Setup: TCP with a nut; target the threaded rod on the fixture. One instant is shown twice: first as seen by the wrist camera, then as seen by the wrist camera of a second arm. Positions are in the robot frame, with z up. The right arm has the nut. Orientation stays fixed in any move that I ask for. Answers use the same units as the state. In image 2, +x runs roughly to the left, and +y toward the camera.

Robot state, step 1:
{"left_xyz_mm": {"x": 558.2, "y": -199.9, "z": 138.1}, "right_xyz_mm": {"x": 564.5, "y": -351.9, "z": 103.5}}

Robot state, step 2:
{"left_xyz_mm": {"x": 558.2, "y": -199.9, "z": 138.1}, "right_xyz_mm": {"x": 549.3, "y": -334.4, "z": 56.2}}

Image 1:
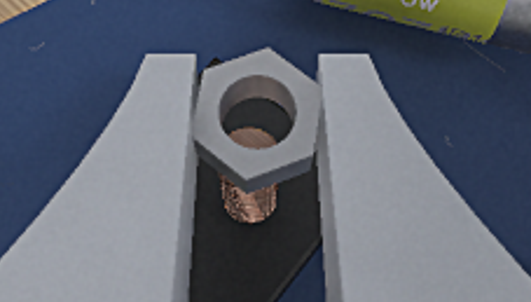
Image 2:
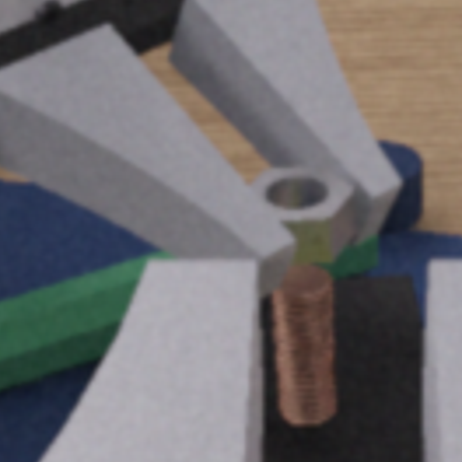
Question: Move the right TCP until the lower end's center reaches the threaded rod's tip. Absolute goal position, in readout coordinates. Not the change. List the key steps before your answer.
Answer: Now at {"x": 549.3, "y": -334.4, "z": 56.2}
Move by {"x": -0.3, "y": -1.7, "z": -9.3}
x: 549.3 - 0.3 = 549.0
y: -334.4 - 1.7 = -336.1
z: 56.2 - 9.3 = 46.9
So: {"x": 549.0, "y": -336.1, "z": 46.9}
